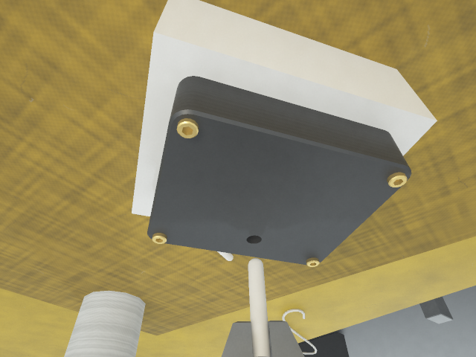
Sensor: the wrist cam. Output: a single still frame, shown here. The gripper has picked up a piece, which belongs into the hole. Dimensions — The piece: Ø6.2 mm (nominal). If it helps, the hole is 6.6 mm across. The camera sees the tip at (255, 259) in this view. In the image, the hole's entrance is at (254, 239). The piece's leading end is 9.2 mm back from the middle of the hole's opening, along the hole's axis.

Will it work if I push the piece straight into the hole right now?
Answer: Yes. It's lined up and straight, so push it straight in.

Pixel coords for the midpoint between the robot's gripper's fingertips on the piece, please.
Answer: (259, 325)

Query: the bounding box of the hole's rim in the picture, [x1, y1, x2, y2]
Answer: [246, 235, 261, 243]

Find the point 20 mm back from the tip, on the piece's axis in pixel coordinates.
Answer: (258, 309)

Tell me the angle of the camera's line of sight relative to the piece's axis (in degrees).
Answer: 62

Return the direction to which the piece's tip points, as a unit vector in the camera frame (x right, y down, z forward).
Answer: [-0.02, -0.74, 0.68]

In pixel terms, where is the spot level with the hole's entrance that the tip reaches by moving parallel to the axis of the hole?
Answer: (254, 239)
